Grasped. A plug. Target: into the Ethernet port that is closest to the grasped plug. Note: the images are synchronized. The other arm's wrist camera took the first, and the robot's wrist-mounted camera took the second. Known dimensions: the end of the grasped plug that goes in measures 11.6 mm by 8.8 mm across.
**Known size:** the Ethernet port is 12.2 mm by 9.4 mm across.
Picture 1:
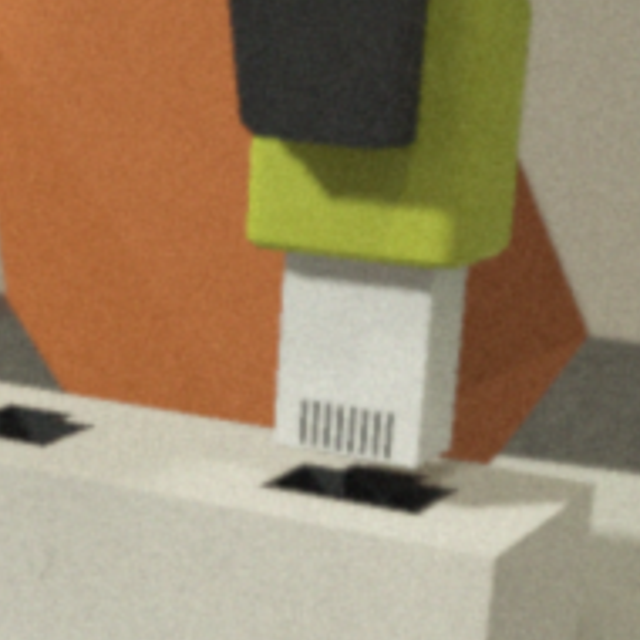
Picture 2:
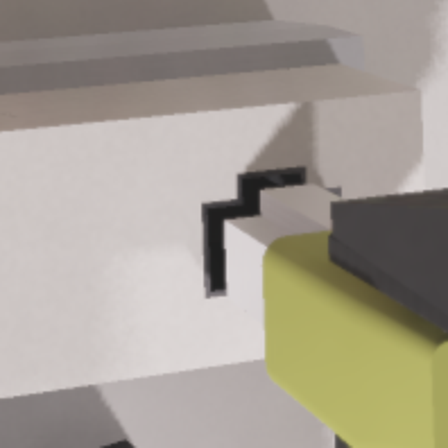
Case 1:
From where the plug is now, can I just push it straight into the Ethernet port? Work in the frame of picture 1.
Yes. It's lined up and straight, so slide it straight in.

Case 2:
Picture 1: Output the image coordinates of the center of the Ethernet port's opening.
(358, 488)

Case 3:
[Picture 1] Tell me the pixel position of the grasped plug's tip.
(361, 448)

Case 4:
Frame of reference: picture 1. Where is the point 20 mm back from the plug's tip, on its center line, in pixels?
(382, 178)

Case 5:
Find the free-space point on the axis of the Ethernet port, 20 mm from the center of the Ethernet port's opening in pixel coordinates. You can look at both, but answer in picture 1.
(379, 222)

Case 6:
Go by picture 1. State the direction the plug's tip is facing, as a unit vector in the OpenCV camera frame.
[-0.02, 0.91, 0.42]

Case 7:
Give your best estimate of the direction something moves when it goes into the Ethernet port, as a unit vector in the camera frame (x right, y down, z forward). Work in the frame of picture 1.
[-0.02, 0.91, 0.42]

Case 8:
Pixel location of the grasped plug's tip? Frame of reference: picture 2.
(288, 250)

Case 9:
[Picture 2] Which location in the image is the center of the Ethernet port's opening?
(273, 241)

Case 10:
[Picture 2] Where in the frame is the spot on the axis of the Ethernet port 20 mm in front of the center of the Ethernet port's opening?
(374, 304)

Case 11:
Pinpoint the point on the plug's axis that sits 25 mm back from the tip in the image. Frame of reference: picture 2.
(424, 335)

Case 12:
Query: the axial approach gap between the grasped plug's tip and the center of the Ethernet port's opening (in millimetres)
3.1 mm

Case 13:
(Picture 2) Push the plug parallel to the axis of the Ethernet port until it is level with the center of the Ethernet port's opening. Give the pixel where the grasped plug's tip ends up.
(274, 241)

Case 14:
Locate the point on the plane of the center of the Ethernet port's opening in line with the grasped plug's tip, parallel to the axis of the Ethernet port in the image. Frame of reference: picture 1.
(358, 488)
